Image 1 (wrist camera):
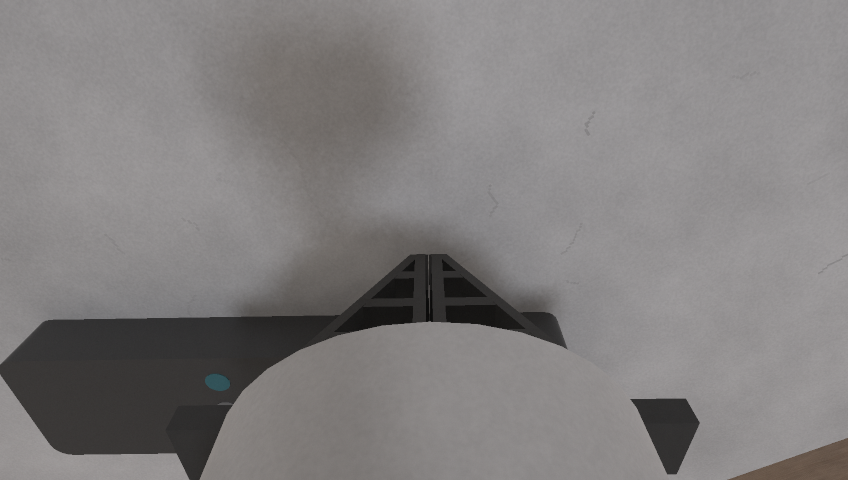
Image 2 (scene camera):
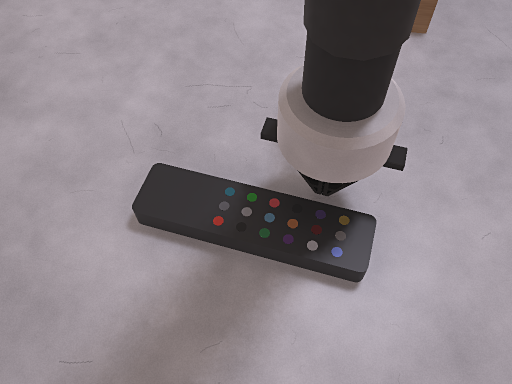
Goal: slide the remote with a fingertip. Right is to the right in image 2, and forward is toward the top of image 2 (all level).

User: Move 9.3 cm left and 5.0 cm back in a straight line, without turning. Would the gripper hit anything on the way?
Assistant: Yes.
